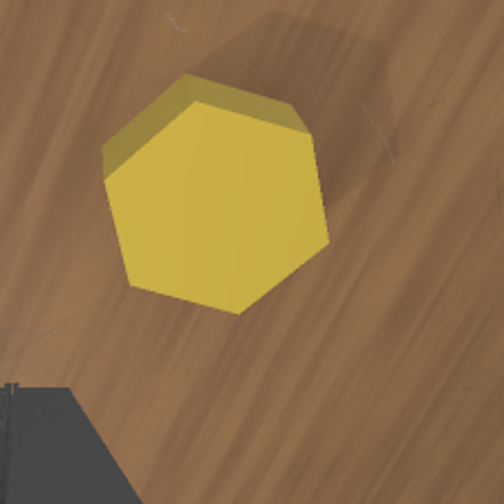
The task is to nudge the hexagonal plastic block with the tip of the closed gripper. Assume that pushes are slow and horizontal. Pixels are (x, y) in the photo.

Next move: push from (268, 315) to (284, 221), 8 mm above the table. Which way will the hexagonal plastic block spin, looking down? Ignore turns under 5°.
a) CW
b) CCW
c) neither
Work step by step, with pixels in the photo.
In the photo, it goes mostly up.
The center of mass is at (211, 193). Projected to the push's height, it's at (209, 186).
The push's line passes right of the center of mass.
Pushing up, right of the center of mass, turns it counterclockwise.
Answer: b
